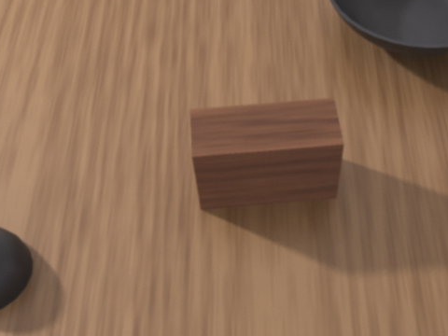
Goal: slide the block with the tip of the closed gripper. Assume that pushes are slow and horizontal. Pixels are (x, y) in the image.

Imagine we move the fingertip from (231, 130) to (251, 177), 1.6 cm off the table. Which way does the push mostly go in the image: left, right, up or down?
down

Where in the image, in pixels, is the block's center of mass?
(265, 155)

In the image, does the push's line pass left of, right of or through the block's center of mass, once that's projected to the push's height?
Left of it

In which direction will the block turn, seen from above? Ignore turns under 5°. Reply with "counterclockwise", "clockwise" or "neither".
counterclockwise
